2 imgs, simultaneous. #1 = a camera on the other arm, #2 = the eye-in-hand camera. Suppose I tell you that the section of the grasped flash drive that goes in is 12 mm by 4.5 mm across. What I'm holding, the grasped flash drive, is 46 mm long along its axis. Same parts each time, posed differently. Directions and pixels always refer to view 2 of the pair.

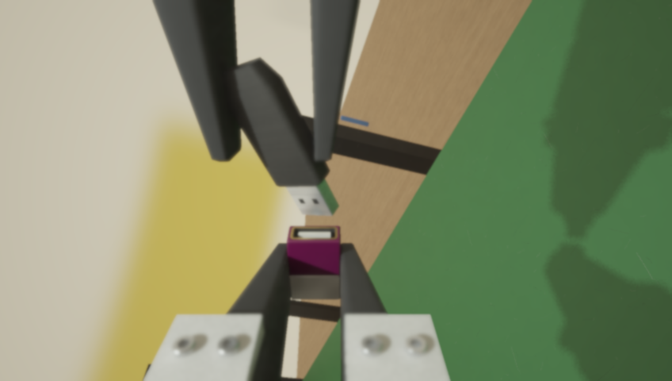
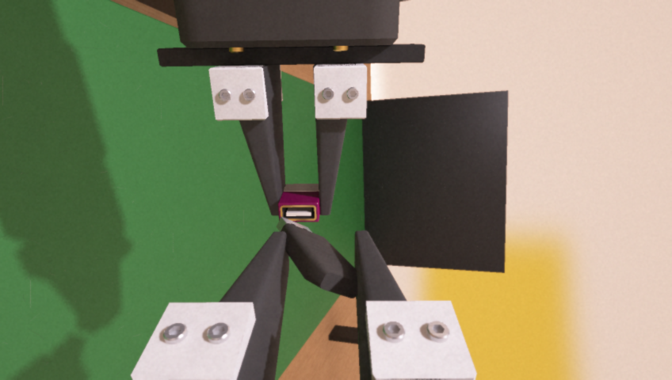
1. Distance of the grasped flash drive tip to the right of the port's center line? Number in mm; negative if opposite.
-0.9

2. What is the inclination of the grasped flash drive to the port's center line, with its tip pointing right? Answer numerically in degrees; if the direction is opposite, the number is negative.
-21.5

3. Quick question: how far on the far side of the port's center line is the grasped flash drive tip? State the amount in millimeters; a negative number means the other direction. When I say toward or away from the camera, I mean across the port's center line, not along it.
3.8

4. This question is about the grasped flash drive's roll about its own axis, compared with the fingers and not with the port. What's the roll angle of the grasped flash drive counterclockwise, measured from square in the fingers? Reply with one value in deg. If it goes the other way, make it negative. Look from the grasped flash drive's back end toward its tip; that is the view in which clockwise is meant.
-31.0

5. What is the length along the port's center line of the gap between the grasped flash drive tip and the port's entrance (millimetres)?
5.7

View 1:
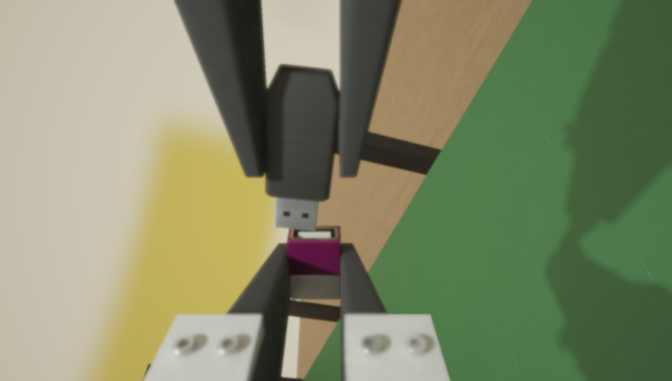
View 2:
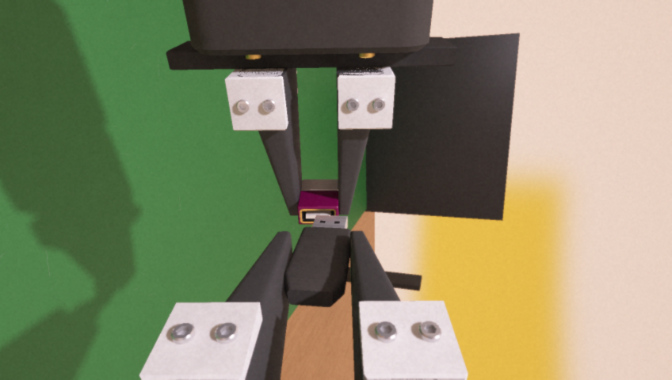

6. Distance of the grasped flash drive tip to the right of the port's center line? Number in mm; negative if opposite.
5.4

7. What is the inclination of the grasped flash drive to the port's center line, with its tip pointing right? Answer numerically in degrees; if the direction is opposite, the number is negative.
6.8

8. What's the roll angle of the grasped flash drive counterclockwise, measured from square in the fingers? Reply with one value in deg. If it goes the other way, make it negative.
-0.4

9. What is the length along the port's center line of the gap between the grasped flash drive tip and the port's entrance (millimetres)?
2.8

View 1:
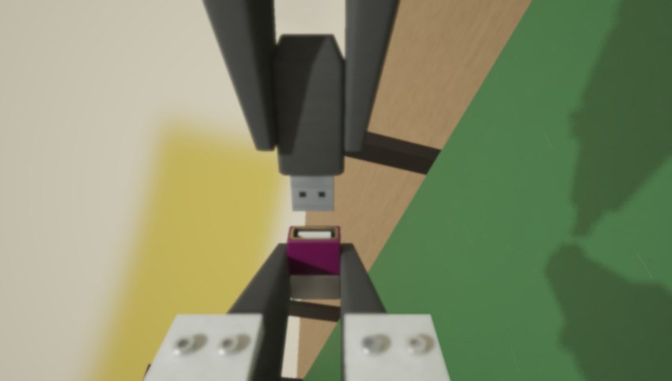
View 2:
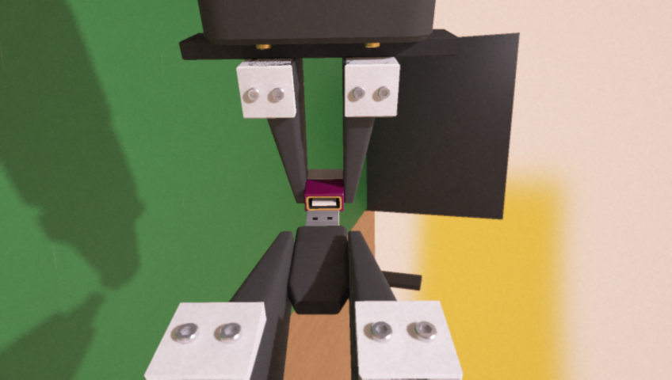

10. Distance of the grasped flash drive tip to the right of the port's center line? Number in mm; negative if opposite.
0.0

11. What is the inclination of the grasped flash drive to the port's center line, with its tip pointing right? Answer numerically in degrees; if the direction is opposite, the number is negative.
0.0

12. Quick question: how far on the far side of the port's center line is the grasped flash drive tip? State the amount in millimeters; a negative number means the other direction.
0.0

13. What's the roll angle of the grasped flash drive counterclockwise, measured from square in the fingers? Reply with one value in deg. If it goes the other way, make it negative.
0.0

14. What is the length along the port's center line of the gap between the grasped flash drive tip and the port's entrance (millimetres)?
8.8
